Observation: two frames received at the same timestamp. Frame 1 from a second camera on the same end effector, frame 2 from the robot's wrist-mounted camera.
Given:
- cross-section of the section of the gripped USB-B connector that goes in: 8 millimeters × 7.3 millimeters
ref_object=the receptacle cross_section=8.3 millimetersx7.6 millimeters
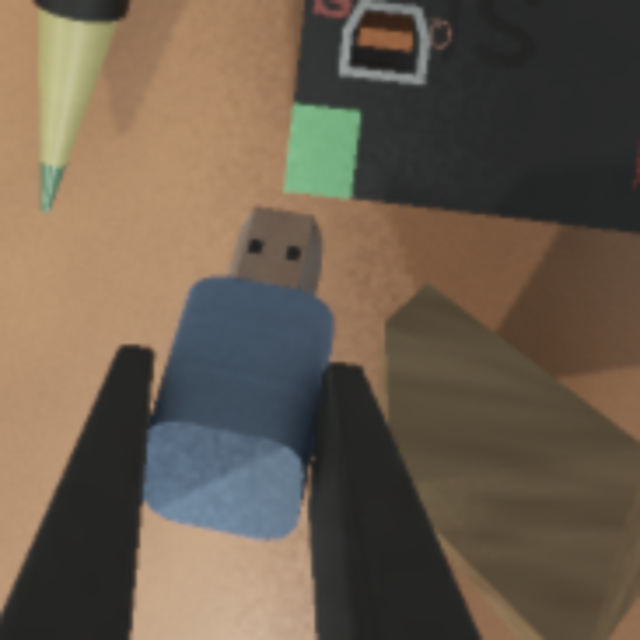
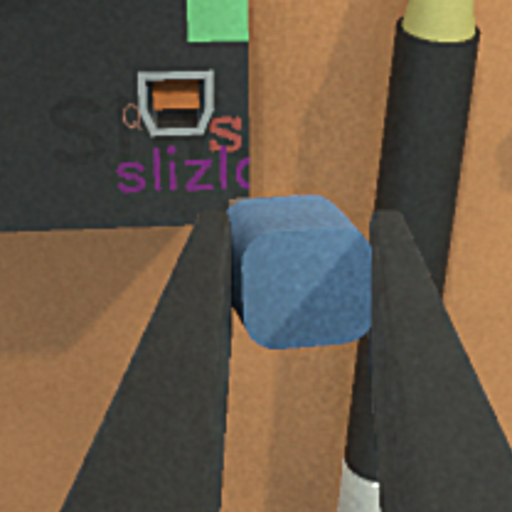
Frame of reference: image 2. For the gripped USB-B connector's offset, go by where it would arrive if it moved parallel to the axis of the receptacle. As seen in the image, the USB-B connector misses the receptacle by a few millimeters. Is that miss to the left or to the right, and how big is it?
To the right, 10.0 mm

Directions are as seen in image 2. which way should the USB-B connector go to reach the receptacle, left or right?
left

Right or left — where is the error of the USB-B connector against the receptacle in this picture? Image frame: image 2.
Right

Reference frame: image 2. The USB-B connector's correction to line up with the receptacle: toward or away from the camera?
Away

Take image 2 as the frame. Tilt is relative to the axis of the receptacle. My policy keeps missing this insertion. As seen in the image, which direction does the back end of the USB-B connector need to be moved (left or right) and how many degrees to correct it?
Left, 6 degrees

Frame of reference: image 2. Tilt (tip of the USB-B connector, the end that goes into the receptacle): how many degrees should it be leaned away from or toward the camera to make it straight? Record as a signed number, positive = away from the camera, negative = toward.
-16°
